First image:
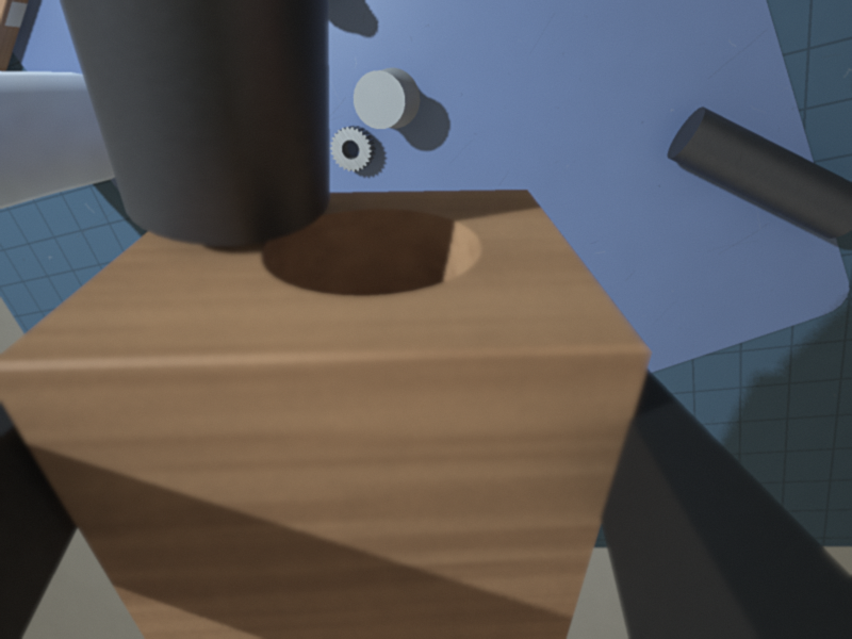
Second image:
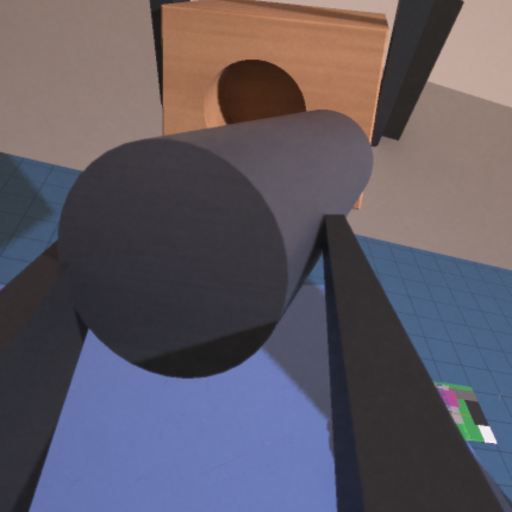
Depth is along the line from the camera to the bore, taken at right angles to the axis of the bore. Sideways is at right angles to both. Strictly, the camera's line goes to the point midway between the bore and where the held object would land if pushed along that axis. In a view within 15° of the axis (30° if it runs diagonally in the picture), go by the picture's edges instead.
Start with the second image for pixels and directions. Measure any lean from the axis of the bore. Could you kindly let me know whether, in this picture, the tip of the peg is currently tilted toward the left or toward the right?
The tip is tilted toward the right.
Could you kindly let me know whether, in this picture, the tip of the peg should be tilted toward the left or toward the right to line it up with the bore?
The tip should be tilted toward the left.
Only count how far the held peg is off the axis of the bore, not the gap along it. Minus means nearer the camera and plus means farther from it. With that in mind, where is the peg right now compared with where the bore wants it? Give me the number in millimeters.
+0.9 mm
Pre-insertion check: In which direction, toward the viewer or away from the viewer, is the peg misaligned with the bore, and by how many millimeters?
Away from the viewer, 0.9 mm
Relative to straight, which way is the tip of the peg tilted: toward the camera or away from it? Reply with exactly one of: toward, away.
away
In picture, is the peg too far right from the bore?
Yes
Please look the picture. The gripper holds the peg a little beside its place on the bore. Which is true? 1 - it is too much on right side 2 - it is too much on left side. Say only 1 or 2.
1
